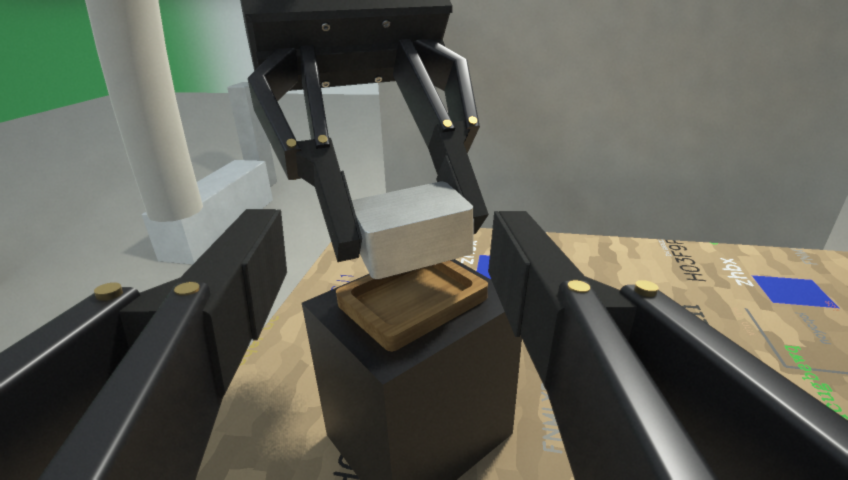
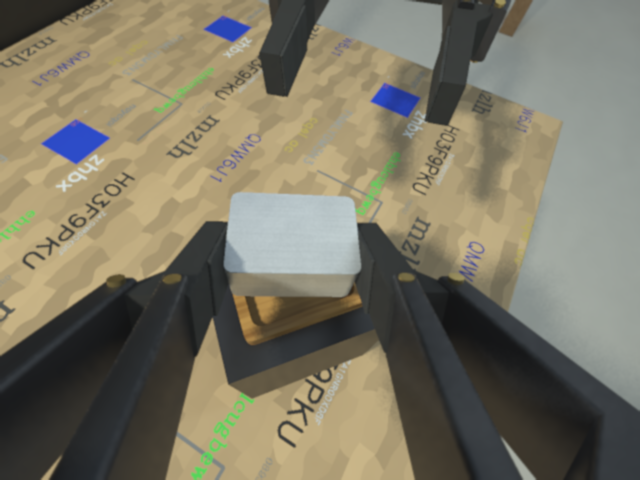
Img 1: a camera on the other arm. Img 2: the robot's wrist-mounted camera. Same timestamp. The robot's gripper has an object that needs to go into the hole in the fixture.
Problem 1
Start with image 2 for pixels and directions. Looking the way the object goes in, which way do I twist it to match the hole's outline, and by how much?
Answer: Counterclockwise, 19°
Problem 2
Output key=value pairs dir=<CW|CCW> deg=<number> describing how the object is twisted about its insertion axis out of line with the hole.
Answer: dir=CW deg=19
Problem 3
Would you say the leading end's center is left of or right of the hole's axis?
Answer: left
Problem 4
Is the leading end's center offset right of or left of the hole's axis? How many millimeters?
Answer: 1.8 mm left
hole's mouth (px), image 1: (412, 287)
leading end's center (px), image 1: (413, 248)
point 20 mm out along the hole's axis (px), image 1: (410, 254)
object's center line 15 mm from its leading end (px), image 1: (410, 222)
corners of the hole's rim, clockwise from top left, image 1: (347, 290), (428, 254), (476, 283), (391, 327)
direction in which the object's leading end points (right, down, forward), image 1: [0.07, 0.86, 0.50]
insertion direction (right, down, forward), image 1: [0.03, 0.88, 0.48]
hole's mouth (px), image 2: (294, 275)
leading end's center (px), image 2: (291, 258)
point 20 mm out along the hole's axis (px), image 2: (295, 259)
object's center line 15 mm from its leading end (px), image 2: (292, 243)
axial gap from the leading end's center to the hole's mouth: 22.5 mm
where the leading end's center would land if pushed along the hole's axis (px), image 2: (291, 277)
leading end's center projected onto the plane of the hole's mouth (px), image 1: (414, 285)
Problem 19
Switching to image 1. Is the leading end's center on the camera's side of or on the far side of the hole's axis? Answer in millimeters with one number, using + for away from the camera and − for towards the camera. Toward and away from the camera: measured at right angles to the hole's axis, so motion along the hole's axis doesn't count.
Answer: +1.4
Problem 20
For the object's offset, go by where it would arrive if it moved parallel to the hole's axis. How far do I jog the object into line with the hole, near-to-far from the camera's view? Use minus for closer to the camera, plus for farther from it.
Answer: -1.4 mm
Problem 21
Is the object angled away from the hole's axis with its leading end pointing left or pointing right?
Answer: right
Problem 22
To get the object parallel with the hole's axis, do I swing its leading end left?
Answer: yes
